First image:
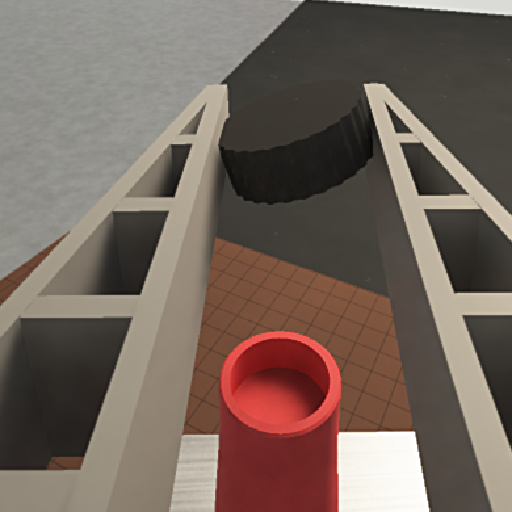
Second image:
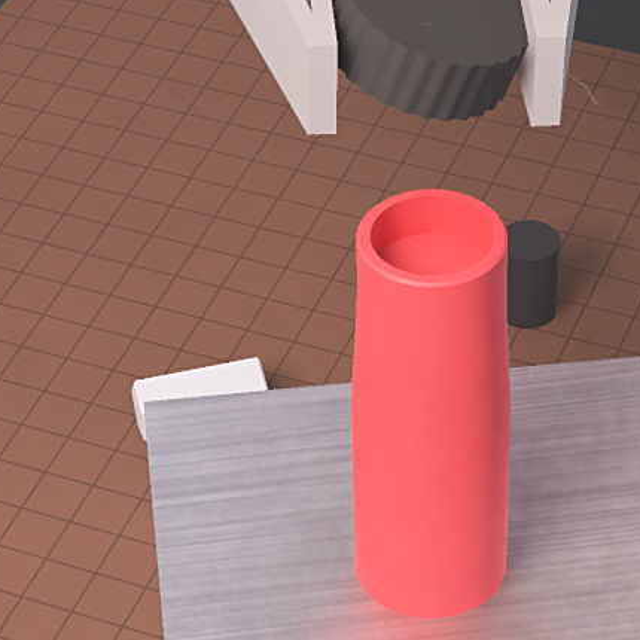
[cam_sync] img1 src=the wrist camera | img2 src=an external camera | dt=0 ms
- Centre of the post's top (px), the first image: (280, 377)
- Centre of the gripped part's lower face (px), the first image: (303, 160)
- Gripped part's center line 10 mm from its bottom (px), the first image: (289, 119)
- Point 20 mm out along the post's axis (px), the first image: (281, 303)
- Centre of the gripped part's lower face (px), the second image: (415, 54)
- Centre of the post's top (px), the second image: (431, 235)
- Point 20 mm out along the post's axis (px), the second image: (432, 147)
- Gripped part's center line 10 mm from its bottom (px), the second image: (435, 8)
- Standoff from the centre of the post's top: 48.1 mm
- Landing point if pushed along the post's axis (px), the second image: (415, 276)
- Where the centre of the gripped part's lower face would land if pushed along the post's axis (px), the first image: (297, 338)

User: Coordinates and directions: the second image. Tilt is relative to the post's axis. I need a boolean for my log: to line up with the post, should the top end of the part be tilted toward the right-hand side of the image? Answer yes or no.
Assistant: no

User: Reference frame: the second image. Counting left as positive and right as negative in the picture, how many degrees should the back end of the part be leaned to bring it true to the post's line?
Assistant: 19°

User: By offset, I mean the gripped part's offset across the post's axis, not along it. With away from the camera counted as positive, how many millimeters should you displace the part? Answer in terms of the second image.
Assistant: 11.2 mm

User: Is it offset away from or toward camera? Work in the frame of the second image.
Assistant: Toward

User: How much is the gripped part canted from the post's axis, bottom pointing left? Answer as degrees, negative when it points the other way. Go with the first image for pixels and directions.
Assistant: -19

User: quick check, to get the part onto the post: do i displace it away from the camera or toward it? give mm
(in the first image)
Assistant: toward the camera, 10.9 mm

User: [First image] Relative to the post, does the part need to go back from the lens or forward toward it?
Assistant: Forward toward the lens, 10.9 mm.
